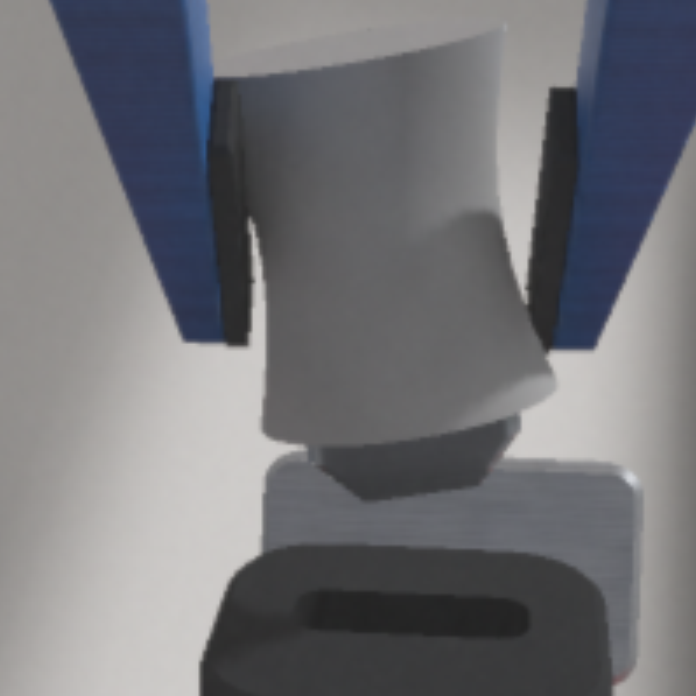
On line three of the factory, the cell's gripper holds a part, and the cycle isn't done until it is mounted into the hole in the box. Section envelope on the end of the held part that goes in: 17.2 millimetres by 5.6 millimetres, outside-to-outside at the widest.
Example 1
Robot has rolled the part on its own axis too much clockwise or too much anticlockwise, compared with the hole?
anticlockwise
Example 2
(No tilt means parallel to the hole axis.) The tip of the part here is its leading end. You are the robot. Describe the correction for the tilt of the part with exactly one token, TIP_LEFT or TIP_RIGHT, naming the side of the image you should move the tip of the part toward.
TIP_LEFT
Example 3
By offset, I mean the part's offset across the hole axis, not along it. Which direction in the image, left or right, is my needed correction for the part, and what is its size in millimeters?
Left, 1 mm
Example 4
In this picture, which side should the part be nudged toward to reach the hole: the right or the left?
It should be nudged toward the left.
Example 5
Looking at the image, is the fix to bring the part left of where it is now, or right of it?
The fix is to bring it left.
